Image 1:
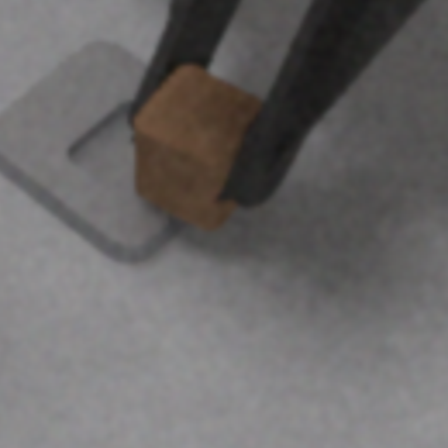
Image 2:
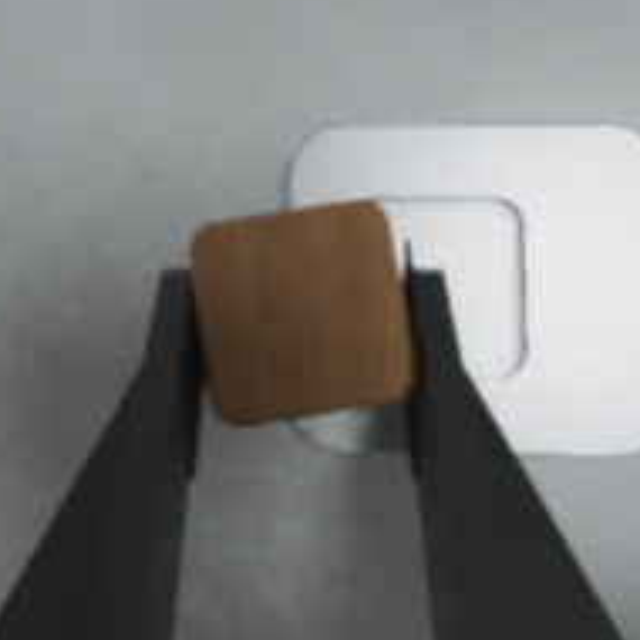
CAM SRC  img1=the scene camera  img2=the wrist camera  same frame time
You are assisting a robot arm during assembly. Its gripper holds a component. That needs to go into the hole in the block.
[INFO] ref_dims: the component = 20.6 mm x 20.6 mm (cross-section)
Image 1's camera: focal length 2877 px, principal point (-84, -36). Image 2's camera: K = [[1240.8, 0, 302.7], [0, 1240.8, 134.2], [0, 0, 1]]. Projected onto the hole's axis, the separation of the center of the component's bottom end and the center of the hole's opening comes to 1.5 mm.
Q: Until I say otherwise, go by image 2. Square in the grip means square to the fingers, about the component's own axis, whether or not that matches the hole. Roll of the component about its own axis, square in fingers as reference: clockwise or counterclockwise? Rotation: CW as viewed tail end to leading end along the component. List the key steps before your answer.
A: Across its leading end, its midline runs from (220, 323) to (383, 297)
Square in the fingers, that would run from (219, 310) to (384, 310)
So it's rolled about 9° counterclockwise
Answer: Counterclockwise
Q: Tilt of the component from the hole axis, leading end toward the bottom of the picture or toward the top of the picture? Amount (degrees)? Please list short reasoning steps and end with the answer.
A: Leading end at (302, 310)
20 mm back along its center line: (301, 311)
If it were straight, that would be at (291, 307)
The difference has a component of 4.0 px toward the bottom of the picture
At about 9.97 px/mm, that's 4.0 / 9.97 = 0.4 mm
Its tail end leans asin(0.4 / 20) = 1° that way, so its leading end points toward the top of the picture
Answer: 1 degree up
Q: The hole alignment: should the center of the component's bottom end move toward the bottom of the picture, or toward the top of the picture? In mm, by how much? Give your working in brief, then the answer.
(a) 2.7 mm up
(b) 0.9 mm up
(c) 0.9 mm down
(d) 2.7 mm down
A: Leading end at (302, 310), hole at (435, 287)
Gap along the axis ≈ 1.5 mm
Pushed straight in, it lands at (302, 310)
Its miss has a component of 23.0 px toward the bottom of the picture
Scale that way ≈ 8.53 px/mm
Offset = 23.0 / 8.53 = 2.7 mm
Answer: a
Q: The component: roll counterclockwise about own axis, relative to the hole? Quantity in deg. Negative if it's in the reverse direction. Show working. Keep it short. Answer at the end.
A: Across its leading end, its midline runs from (220, 323) to (383, 297)
Matched to the hole, that would run from (219, 309) to (384, 310)
So it's rolled about 9° counterclockwise
Answer: 9
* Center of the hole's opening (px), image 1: (132, 152)
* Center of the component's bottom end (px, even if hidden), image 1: (198, 182)
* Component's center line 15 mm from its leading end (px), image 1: (199, 135)
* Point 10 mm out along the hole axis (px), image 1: (133, 123)
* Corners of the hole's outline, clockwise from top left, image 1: (60, 153), (130, 95), (205, 151), (135, 211)
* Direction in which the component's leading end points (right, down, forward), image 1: [0.06, 0.69, 0.72]
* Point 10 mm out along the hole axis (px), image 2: (440, 284)
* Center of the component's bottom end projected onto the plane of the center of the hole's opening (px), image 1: (198, 187)
